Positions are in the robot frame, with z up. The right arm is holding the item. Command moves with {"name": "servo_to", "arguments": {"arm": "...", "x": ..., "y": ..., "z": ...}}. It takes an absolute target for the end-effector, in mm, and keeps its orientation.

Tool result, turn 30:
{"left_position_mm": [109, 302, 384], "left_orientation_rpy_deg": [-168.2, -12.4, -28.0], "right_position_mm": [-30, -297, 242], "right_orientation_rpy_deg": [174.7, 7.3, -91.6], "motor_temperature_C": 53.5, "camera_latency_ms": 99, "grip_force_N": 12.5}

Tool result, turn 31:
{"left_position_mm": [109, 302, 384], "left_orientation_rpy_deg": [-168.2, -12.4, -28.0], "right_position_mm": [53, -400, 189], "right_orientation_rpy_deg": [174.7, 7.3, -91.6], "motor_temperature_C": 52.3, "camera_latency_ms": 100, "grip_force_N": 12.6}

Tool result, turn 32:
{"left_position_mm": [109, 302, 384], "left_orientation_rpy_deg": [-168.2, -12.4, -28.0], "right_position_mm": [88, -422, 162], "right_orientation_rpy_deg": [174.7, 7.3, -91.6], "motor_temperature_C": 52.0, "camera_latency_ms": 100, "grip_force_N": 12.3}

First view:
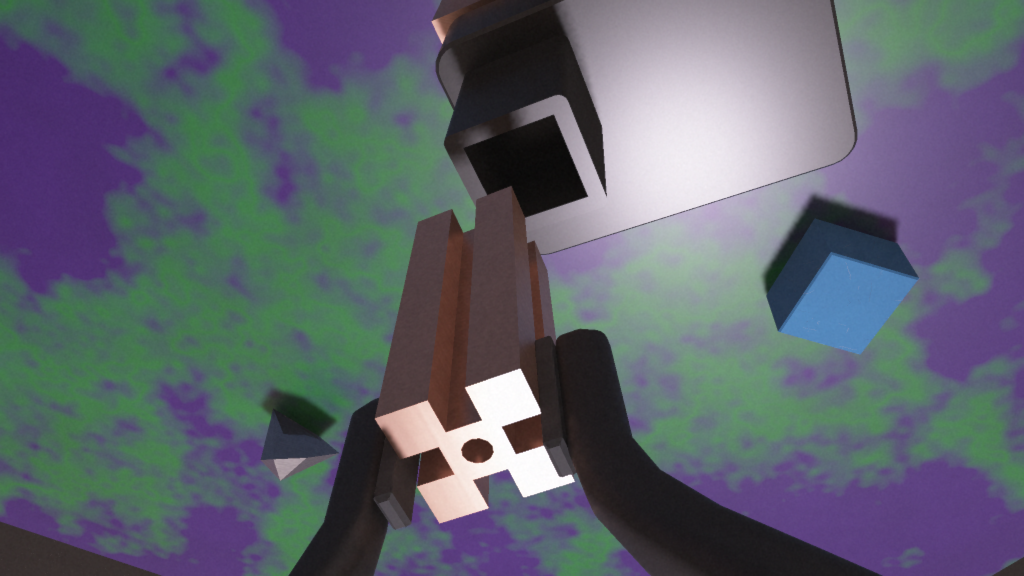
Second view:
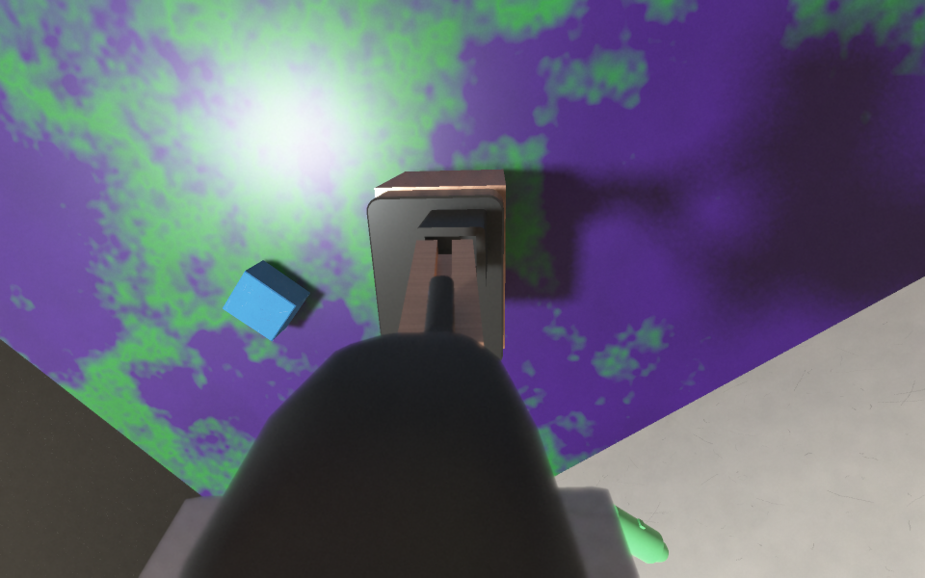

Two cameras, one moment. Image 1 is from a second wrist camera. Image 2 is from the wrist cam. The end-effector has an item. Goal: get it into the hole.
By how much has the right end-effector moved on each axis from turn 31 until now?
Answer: [35, -22, -27]
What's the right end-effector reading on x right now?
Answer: 88 mm
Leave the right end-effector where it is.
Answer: {"name": "servo_to", "arguments": {"arm": "right", "x": 88, "y": -422, "z": 162}}
